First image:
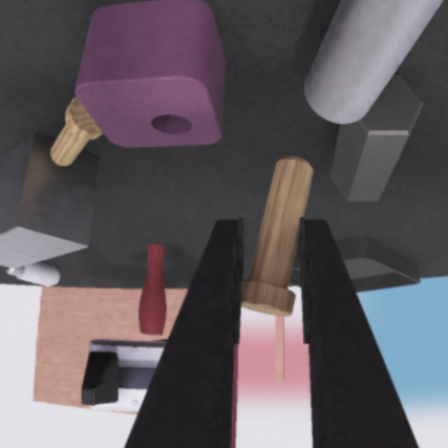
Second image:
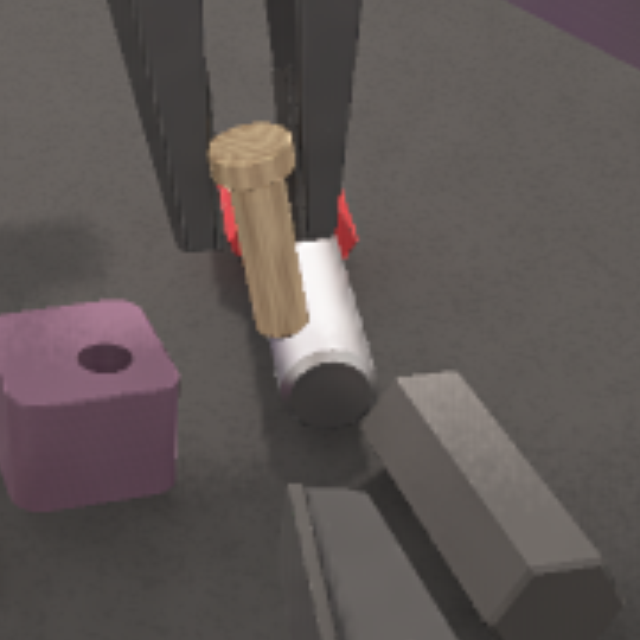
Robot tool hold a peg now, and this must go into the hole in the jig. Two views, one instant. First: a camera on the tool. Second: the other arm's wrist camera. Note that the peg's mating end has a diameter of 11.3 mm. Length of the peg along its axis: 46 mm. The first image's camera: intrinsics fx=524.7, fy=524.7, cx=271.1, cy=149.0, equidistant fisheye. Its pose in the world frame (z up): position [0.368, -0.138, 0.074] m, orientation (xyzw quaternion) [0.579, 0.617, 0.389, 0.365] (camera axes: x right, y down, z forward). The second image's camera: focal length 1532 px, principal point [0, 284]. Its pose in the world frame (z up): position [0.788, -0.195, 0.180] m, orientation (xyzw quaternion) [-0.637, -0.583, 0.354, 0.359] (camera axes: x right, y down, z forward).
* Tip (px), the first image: [296, 162]
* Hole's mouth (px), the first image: [171, 124]
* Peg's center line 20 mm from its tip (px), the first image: [281, 223]
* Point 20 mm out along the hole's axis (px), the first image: [166, 187]
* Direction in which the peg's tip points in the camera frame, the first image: [0.22, -0.88, 0.42]
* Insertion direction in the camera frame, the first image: [0.00, -0.90, 0.43]
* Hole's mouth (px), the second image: [105, 358]
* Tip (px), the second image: [284, 328]
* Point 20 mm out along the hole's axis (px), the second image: [105, 278]
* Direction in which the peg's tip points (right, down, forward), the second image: [0.25, 0.83, 0.51]
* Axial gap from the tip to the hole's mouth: 8.4 mm
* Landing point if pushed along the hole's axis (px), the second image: [281, 361]
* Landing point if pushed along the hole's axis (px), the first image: [295, 137]
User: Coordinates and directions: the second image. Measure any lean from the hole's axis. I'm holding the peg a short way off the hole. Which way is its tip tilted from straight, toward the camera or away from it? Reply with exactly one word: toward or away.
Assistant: away
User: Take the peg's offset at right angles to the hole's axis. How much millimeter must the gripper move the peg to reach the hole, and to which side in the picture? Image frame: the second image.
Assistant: 38.2 mm to the left
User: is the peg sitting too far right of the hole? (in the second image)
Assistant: yes
